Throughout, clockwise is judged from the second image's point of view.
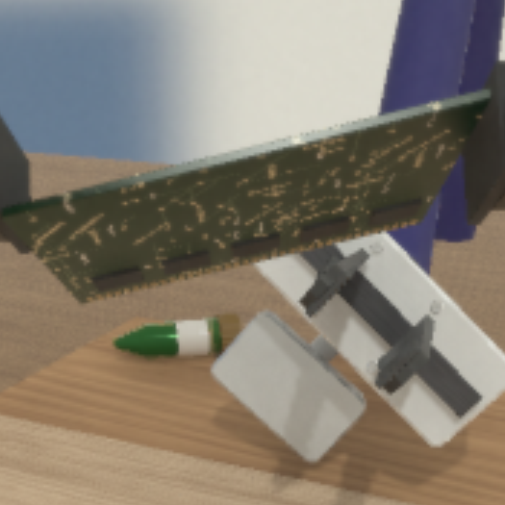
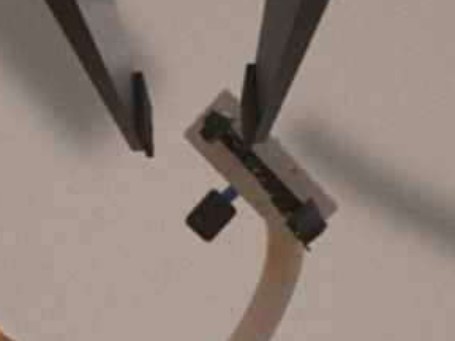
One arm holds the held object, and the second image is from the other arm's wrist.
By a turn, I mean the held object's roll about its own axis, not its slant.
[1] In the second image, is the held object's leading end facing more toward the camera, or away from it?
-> Toward
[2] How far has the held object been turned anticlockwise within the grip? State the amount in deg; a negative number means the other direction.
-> -10
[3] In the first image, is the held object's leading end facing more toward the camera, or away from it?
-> Away
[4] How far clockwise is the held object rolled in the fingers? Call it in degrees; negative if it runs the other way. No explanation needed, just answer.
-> 10
